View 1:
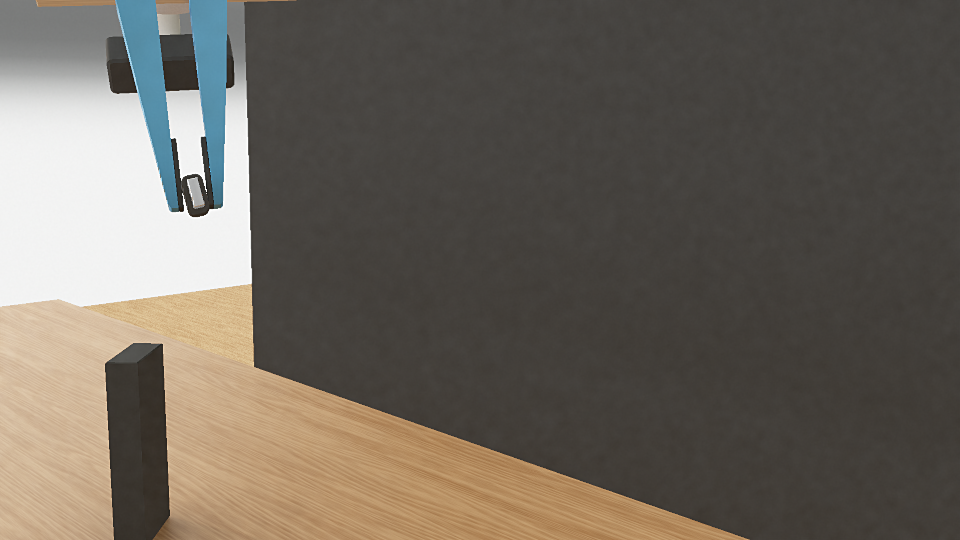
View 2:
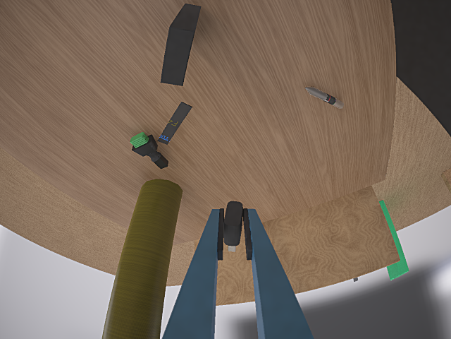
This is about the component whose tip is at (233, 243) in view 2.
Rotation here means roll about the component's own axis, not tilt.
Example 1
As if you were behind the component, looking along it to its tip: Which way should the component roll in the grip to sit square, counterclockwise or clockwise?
Counterclockwise
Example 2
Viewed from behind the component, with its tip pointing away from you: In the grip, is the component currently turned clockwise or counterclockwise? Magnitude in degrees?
9° clockwise
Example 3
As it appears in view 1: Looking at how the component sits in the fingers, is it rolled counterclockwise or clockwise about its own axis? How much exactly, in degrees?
9° counterclockwise
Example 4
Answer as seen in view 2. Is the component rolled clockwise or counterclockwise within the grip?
Clockwise
